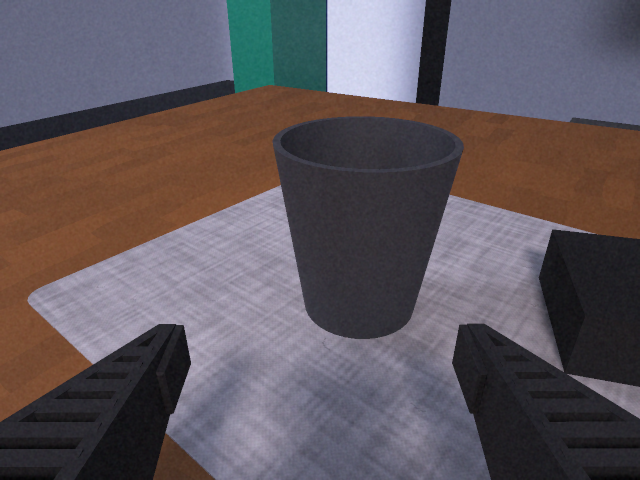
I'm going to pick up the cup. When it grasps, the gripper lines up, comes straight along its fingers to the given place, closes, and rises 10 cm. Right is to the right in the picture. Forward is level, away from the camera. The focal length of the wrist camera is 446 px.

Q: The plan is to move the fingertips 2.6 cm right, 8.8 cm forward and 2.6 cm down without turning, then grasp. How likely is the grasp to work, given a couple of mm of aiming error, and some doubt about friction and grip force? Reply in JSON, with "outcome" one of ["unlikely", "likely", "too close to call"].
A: {"outcome": "unlikely"}

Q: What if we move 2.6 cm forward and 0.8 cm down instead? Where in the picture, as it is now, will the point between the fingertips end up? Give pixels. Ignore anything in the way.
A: (321, 307)

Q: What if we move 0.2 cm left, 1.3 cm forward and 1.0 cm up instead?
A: (312, 284)
